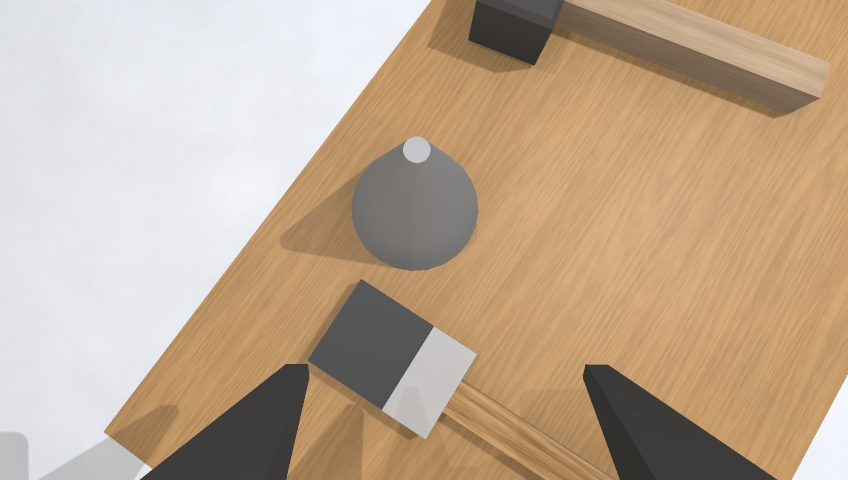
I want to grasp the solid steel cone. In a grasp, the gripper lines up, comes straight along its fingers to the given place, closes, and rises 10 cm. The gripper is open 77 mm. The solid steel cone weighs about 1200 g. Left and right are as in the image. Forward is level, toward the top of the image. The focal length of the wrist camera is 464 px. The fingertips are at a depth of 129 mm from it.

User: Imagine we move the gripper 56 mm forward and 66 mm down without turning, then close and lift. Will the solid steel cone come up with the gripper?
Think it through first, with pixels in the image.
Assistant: Open fingertips: [345, 215] and [521, 217]
Their height above the table: 55 mm
Way in: clear.
The fingers overlap it by 5 mm from their tips.
They only catch its edge, so the first finger pushes it aside.
Answer: No.

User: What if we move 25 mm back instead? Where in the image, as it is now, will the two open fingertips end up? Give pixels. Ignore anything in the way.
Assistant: [305, 466] and [588, 465]

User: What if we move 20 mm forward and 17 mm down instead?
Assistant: [322, 298] and [562, 299]

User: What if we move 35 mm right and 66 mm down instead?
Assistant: [428, 347] and [609, 348]

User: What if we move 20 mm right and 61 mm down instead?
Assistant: [391, 348] and [578, 349]

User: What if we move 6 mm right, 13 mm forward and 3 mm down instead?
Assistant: [334, 322] and [599, 323]

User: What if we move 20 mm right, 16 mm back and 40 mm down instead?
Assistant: [388, 398] and [600, 398]
